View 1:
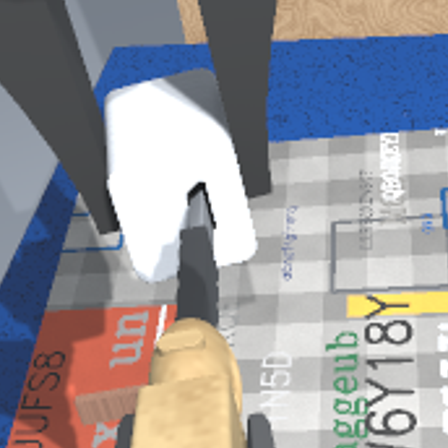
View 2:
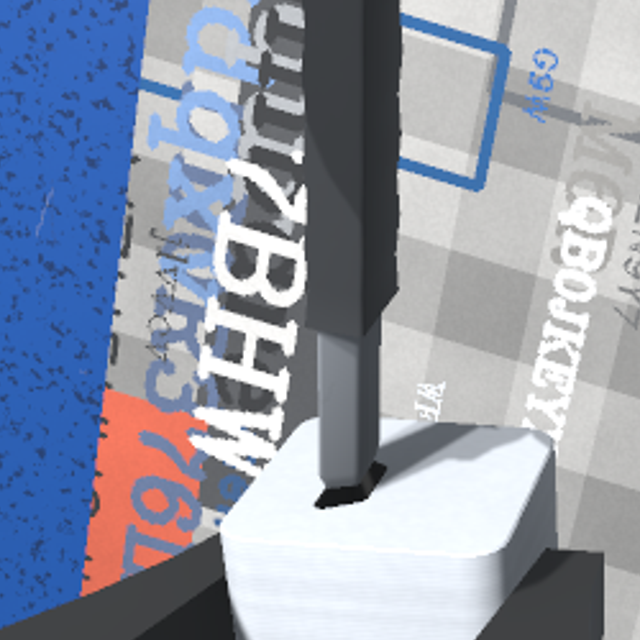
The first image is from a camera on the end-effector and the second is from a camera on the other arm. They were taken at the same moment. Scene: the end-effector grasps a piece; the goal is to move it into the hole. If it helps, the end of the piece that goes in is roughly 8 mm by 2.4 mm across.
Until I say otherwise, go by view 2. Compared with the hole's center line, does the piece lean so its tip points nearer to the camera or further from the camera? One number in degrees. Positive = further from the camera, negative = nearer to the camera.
4
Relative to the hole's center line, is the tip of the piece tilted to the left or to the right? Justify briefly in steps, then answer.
Tip at (353, 469)
30 mm back along its center line: (353, 19)
If it were straight, that would be at (307, 11)
The difference has a component of 44.7 px to the right
At about 17.11 px/mm, that's 44.7 / 17.11 = 2.6 mm
Its rear end leans asin(2.6 / 30) = 5° that way, so its tip points to the left
Answer: Left
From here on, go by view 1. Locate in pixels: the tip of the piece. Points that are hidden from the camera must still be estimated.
(200, 210)
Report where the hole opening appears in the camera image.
(200, 207)
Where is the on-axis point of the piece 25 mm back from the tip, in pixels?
(198, 307)
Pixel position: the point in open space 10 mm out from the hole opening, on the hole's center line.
(206, 242)
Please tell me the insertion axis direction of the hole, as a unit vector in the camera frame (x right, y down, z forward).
[-0.07, -0.55, 0.83]
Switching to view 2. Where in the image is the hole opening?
(354, 482)
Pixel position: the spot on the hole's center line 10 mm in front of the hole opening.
(340, 344)
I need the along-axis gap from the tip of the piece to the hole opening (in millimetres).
1.0
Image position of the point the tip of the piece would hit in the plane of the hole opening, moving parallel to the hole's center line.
(354, 482)
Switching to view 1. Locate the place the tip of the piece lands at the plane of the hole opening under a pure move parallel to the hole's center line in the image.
(200, 207)
